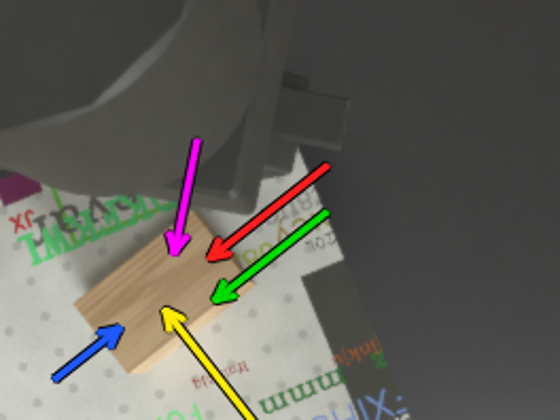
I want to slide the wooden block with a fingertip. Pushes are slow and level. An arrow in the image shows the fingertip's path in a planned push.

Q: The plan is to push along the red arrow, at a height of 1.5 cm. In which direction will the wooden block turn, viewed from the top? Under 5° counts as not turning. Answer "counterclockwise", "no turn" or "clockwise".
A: no turn
